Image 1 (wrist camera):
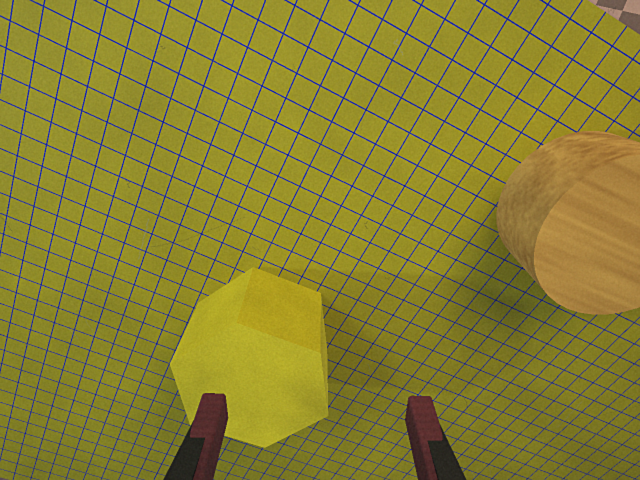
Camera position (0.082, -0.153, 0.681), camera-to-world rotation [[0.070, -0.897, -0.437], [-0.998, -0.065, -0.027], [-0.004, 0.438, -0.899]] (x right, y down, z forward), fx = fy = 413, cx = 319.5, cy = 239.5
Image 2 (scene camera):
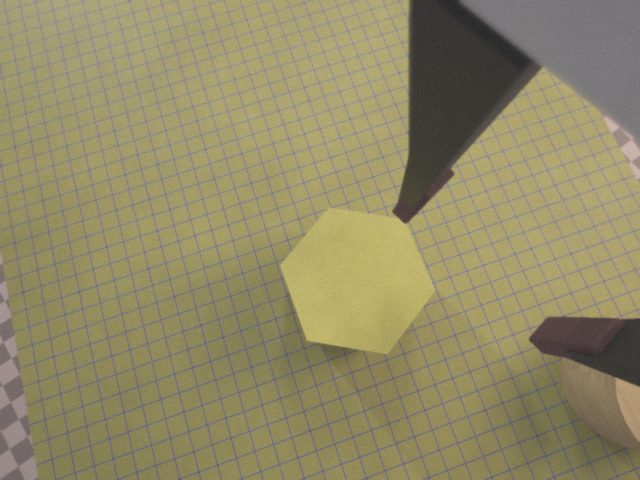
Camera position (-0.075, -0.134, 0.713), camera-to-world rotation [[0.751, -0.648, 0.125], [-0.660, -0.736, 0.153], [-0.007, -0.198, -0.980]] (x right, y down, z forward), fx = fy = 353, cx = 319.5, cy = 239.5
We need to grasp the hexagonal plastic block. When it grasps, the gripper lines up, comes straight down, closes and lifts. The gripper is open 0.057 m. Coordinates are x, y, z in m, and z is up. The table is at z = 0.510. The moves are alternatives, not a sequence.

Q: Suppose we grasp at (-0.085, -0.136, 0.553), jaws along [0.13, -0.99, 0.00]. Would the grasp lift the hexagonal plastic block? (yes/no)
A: no

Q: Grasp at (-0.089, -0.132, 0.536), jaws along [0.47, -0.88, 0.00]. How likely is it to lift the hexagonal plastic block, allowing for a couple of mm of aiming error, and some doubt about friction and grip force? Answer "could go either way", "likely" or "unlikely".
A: unlikely
